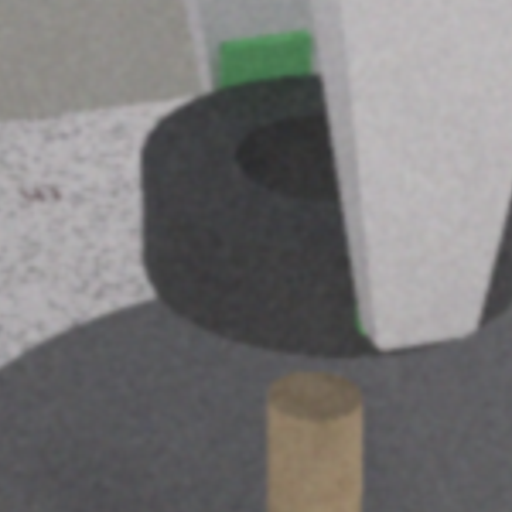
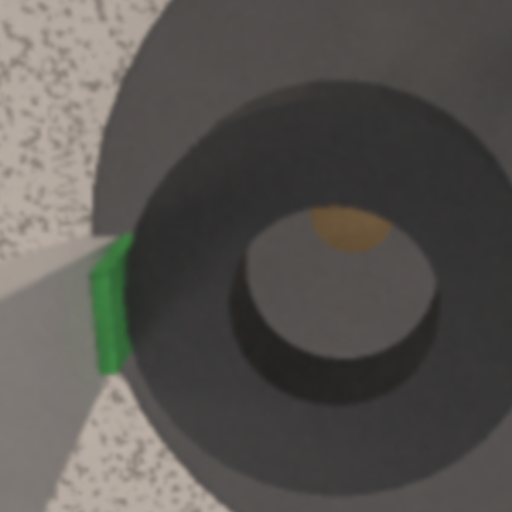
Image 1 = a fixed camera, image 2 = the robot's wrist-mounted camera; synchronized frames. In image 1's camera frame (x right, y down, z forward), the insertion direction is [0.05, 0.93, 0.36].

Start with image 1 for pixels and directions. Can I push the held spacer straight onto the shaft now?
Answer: Yes. It's lined up and straight, so push it straight on.
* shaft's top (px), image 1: [314, 396]
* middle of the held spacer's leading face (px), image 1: [332, 259]
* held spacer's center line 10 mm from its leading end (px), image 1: [333, 188]
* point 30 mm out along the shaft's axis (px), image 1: [316, 187]
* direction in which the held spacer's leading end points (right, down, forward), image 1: [0.05, 0.93, 0.36]
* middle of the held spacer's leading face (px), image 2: [342, 270]
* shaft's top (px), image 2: [352, 212]
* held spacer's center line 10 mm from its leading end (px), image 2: [337, 296]
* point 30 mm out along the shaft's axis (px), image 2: [339, 281]
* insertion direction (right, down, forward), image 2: [0.00, -0.32, 0.95]
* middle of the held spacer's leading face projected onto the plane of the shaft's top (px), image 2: [350, 227]
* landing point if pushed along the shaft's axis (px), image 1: [331, 394]
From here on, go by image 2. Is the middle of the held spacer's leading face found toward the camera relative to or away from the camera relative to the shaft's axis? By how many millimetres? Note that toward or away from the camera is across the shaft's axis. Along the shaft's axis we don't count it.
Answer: away, 2.1 mm
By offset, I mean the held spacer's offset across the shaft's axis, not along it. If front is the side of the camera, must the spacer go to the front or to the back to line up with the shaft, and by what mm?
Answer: To the front, 2.1 mm.
